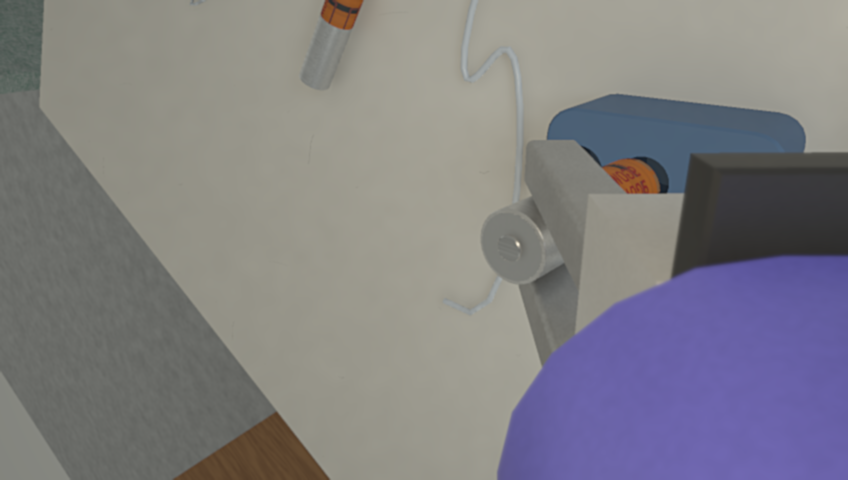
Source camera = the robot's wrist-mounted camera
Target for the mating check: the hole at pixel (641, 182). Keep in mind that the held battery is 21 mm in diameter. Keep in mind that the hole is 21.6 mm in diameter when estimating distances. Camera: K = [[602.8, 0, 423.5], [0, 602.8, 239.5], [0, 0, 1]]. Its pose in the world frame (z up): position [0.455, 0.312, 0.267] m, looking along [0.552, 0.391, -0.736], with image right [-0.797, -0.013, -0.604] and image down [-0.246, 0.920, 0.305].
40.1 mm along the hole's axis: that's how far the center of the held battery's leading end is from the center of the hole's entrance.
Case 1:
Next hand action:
Swing the held battery's back end 6° to the right, pivoting on its leading end. Move the held battery 8 mm to the left and 9 mm toward the bottom of the picture. Then guide it straight in.

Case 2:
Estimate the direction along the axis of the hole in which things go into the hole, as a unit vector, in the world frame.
[0.00, 0.00, -1.00]

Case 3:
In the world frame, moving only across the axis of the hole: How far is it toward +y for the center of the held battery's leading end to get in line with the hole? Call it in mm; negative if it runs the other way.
+9

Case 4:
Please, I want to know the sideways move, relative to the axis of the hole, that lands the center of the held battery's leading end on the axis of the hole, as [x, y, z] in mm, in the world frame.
[8.2, 9.5, 0.0]
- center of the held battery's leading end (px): (629, 188)
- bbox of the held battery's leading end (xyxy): [601, 158, 660, 217]
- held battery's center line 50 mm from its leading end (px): (551, 227)
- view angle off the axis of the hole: 23°
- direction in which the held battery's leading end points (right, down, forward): [0.68, -0.28, 0.68]
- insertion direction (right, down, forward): [0.60, -0.30, 0.74]
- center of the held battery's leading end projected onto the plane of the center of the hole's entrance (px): (666, 163)
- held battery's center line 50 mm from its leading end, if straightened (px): (567, 231)
